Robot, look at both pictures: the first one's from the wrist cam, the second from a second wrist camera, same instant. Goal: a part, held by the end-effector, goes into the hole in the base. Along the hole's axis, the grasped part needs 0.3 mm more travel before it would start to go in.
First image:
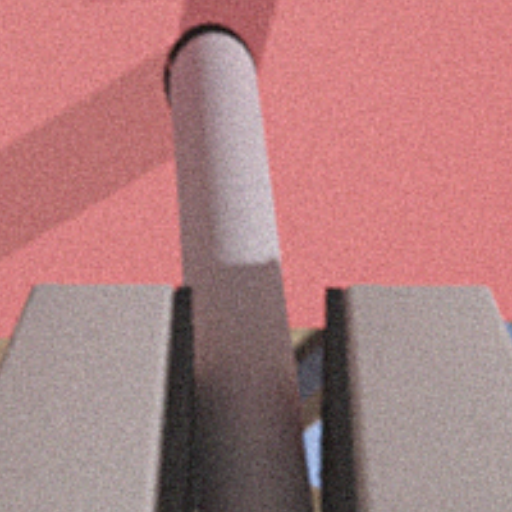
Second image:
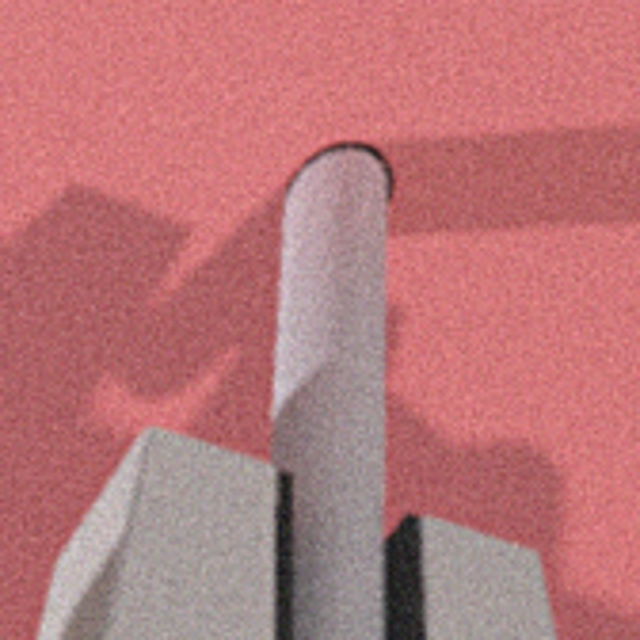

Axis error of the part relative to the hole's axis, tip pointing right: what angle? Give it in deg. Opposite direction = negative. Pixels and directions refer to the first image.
-0.7

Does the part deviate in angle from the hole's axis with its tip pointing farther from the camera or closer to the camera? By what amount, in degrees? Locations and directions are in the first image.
2.6° closer

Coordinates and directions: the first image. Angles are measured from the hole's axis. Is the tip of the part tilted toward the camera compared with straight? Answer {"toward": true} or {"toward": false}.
{"toward": true}

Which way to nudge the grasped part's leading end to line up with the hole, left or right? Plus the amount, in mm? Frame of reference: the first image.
0 mm
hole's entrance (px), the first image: (209, 79)
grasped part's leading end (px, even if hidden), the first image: (212, 81)
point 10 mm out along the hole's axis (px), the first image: (215, 159)
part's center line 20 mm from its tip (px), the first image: (231, 268)
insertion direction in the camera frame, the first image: [-0.02, -0.64, 0.77]
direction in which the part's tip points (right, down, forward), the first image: [-0.04, -0.67, 0.74]
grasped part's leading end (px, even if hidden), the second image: (336, 195)
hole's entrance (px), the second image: (338, 194)
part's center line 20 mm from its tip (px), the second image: (328, 401)
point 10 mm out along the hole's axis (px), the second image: (334, 297)
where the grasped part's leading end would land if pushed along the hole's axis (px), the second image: (336, 192)
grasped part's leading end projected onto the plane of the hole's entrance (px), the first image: (212, 79)

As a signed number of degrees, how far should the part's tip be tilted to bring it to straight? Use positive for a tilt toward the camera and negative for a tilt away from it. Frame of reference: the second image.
+2.7°

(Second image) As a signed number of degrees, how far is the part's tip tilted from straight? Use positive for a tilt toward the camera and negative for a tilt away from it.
-2.7°
